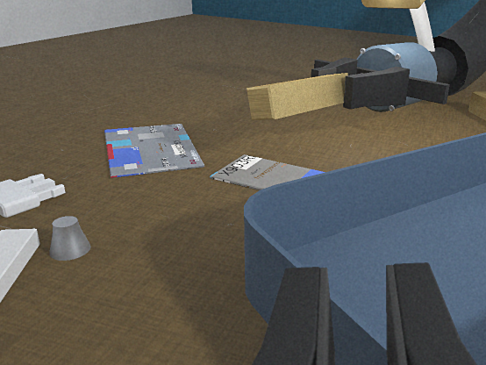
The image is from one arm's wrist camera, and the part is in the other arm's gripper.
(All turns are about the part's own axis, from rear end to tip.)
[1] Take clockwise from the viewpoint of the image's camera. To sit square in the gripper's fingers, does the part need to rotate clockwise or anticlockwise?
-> Clockwise

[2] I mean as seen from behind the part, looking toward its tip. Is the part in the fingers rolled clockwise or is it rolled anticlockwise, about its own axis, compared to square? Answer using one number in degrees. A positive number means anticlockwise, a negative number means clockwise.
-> -15

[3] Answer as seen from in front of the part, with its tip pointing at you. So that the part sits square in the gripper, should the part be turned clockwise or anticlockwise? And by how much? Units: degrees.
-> 15° clockwise
